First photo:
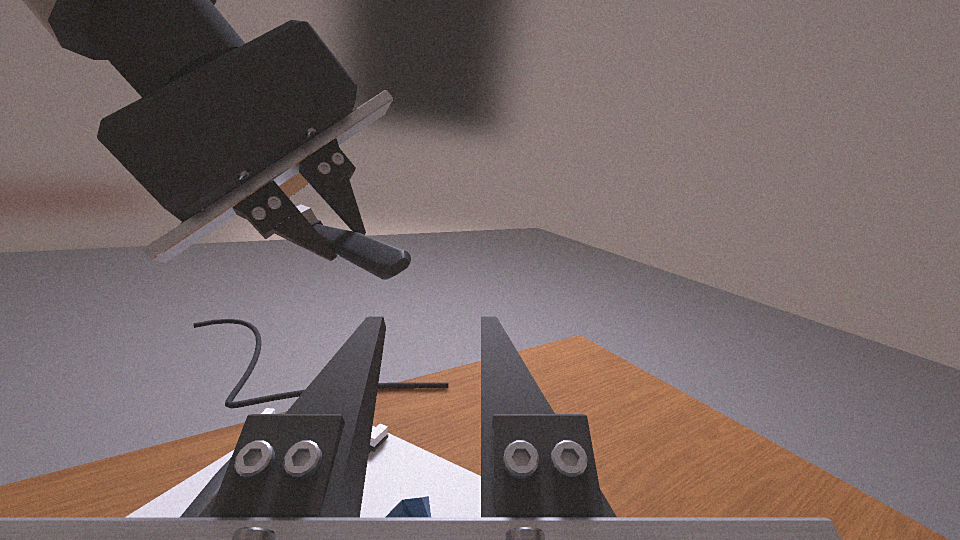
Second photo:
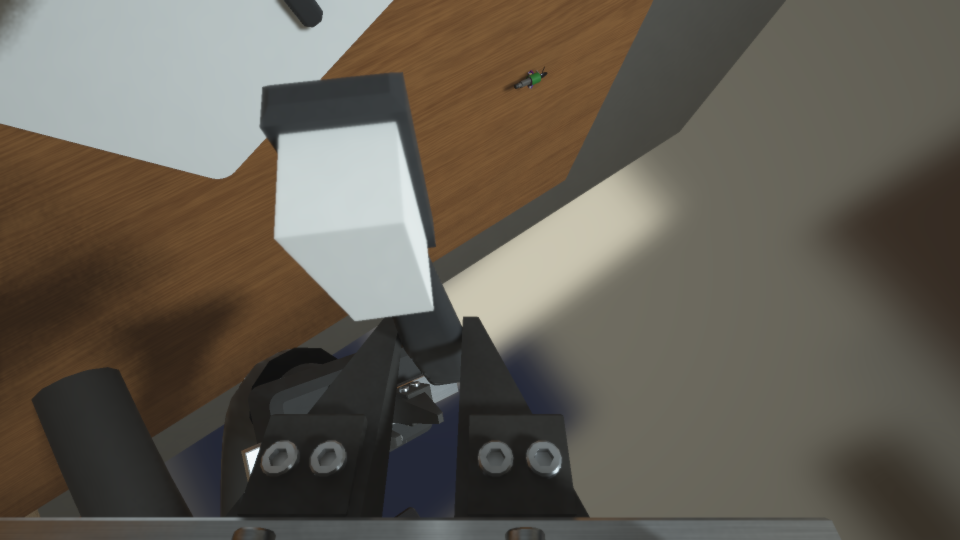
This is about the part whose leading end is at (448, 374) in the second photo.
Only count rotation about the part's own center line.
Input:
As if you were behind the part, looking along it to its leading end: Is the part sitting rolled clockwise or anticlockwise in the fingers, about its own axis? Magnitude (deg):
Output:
anticlockwise, 8 degrees
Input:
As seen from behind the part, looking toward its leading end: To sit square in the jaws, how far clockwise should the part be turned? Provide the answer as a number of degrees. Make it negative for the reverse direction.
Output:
8
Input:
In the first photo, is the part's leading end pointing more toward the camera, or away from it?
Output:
toward
